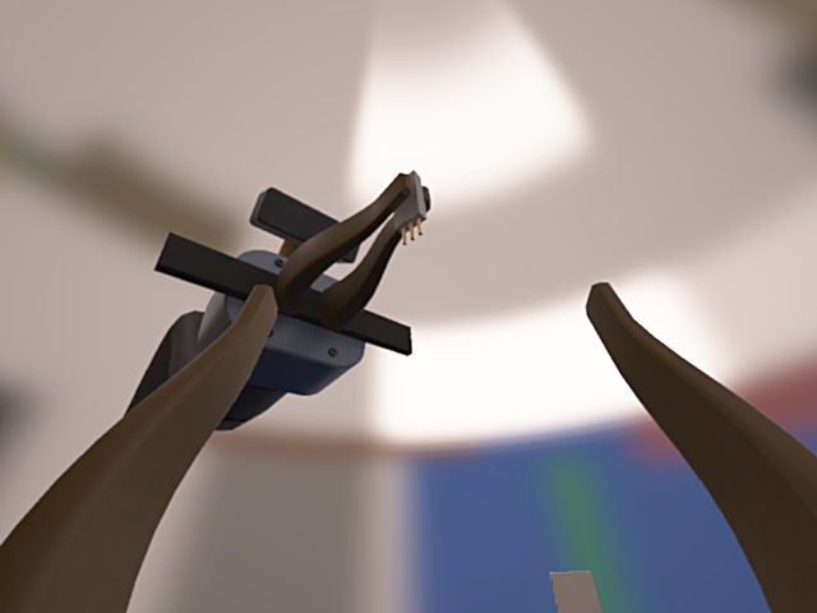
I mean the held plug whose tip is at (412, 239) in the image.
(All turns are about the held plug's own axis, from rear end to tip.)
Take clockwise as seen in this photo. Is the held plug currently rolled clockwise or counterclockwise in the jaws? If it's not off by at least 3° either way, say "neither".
Clockwise
